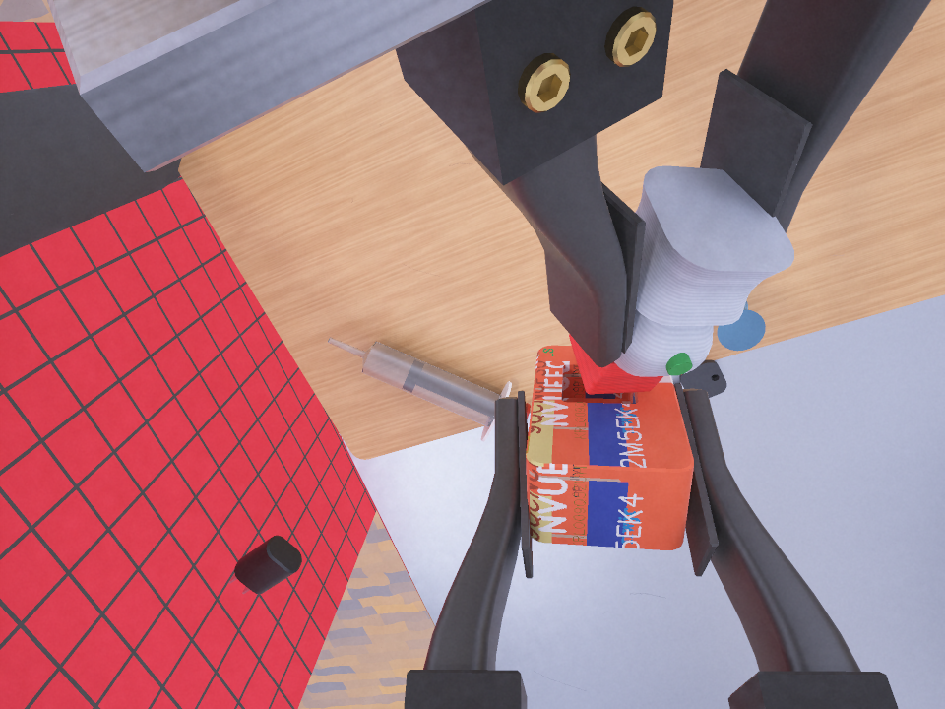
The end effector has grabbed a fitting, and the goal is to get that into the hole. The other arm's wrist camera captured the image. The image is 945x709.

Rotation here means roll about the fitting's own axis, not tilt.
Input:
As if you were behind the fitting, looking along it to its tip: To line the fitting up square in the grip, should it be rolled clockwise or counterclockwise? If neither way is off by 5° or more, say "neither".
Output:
Counterclockwise
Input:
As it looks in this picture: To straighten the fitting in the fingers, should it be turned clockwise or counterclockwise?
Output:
Counterclockwise
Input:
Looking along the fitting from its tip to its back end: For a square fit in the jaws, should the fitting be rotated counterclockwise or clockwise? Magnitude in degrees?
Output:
22° clockwise
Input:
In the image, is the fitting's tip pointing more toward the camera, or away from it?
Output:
Away
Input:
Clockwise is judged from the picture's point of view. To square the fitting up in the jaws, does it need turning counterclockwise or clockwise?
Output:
Counterclockwise
